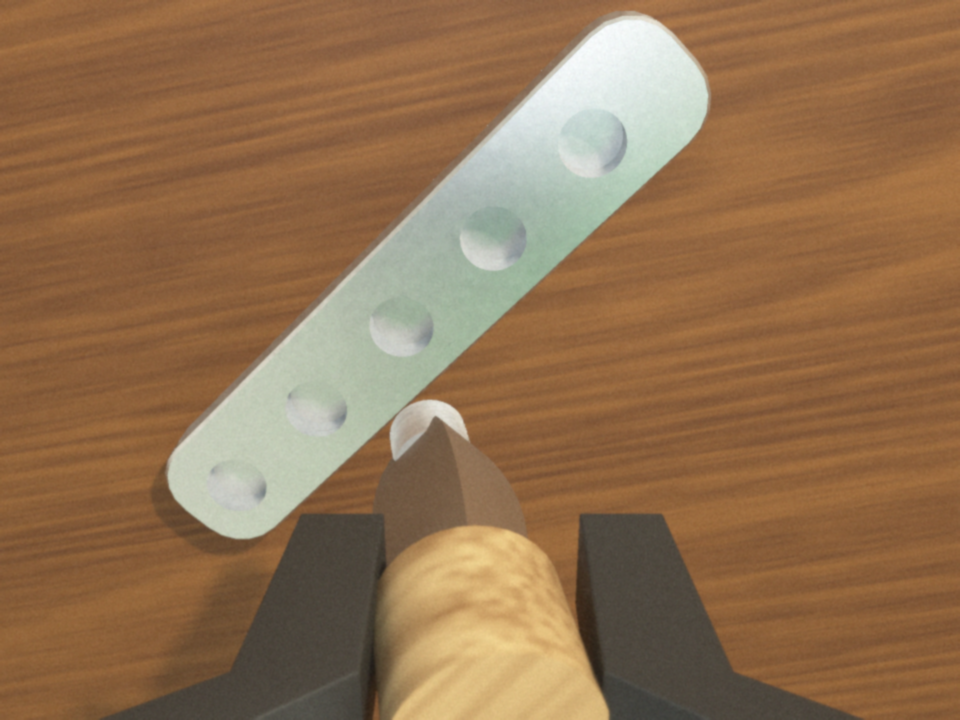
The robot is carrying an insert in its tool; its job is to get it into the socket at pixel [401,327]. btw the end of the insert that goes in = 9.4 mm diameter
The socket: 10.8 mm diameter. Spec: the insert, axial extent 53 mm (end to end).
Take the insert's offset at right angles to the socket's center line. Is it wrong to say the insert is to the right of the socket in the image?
No
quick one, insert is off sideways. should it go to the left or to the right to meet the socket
to the left
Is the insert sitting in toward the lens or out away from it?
in
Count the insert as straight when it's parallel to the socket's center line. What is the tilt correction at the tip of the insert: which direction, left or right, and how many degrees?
Right, 9°
